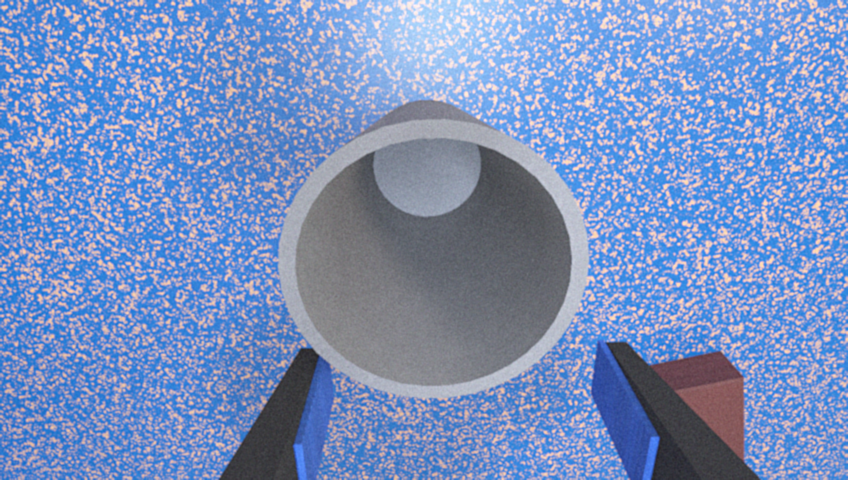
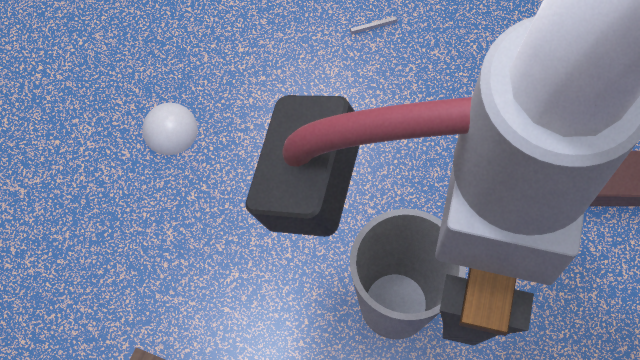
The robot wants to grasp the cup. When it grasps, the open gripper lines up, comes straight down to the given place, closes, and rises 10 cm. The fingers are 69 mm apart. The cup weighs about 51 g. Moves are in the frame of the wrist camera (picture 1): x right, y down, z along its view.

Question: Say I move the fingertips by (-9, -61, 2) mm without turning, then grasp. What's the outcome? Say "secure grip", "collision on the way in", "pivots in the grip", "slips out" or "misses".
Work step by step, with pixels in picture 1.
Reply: Open fingertips: (300, 139) and (559, 134)
Their height above the table: 47 mm
Way in: clear.
The fingers overlap it by 41 mm from their tips.
Width at the pads: 58 mm
Once gripped, the pads press on it about 10° from head-on.
Weight: about 51 g
Center of mass: (429, 202), 21 mm horizontally from the middle of where it's gripped
The pads can hold that.
Answer: secure grip
